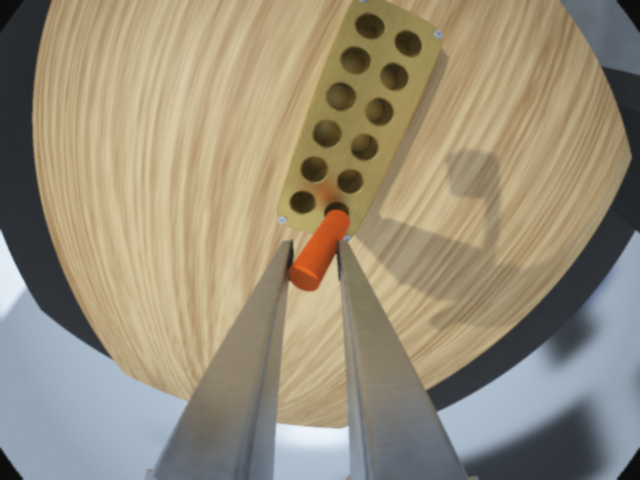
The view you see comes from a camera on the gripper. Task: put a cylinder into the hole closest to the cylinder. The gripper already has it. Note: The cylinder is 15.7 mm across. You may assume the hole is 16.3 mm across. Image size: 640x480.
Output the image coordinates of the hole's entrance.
(336, 213)
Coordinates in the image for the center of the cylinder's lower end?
(338, 221)
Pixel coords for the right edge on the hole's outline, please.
(349, 212)
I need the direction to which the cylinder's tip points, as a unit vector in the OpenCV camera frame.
[0.35, -0.56, 0.75]
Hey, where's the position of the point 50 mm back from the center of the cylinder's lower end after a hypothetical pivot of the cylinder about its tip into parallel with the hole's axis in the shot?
(344, 276)
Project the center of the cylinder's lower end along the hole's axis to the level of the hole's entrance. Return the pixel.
(337, 212)
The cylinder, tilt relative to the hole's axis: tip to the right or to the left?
right
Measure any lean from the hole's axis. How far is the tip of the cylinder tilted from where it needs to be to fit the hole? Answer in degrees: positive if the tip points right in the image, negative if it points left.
+21°
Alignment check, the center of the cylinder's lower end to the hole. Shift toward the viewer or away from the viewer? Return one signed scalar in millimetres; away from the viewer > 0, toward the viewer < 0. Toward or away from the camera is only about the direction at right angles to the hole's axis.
1
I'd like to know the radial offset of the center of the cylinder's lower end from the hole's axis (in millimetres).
1 mm
